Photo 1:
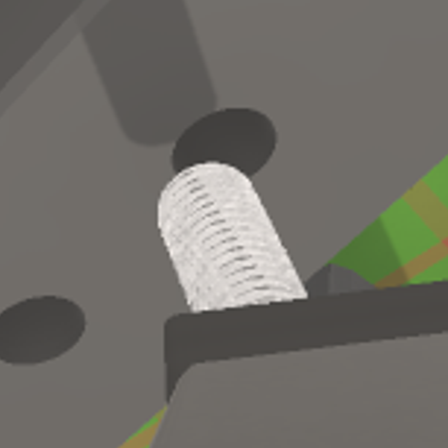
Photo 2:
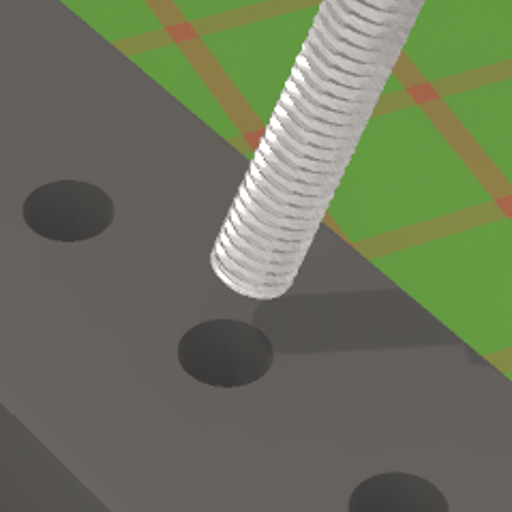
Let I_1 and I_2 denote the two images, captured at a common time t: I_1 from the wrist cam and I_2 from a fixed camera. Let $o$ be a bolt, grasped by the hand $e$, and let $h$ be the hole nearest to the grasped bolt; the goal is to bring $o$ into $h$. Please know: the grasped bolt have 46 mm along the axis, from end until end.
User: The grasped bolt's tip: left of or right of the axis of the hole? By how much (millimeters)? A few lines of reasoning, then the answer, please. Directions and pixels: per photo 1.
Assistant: Tip at [206, 206], hole at [224, 149]
Gap along the axis ≈ 7.1 mm
Pushed straight in, it lands at [180, 144]
Its miss has a component of 38.3 px left
Scale that way ≈ 12.48 px/mm
Offset = 38.3 / 12.48 = 3.1 mm
Final answer: Left, 3.1 mm
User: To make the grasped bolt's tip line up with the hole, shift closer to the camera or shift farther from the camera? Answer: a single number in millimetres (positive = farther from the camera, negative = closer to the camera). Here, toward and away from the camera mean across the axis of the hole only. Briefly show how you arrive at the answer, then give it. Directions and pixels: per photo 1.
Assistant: Photo 1: tip at [206, 206], hole at [224, 149]
Photo 2: tip at [250, 270], hole at [225, 352]
Let g be the gap along the axis, d the offset away from photo 1's camera, and s the offset to the right in photo 1
s ≈ -3.1 mm
In photo 1 it looks 3.4 mm out along the axis: 0.73 g + 0.68 d + 0.01 s = 3.4
In photo 2 it looks 1.8 mm across the axis (right is positive): -0.98 d + 0.21 s = 1.8
Solving: g = 7.0 mm, d = -2.5 mm
Final answer: 2.5
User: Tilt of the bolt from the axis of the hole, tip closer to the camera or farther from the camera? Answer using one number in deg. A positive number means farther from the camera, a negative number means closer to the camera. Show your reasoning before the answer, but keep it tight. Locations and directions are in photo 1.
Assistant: If it were straight, the bolt would be seen about 48° from end-on
It's seen about 31° from end-on
Its back end leans 48 - 31 = 17° closer to the camera, so its tip points farther from the camera
Final answer: 17
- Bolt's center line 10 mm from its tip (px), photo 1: [235, 273]
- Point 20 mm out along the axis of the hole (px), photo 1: [307, 334]
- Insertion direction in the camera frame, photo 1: [-0.25, -0.68, 0.69]
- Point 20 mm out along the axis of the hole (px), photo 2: [233, 186]
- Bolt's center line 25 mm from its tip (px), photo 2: [348, 54]
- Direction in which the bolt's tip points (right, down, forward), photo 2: [-0.34, 0.65, 0.69]
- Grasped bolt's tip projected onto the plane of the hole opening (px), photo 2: [246, 327]
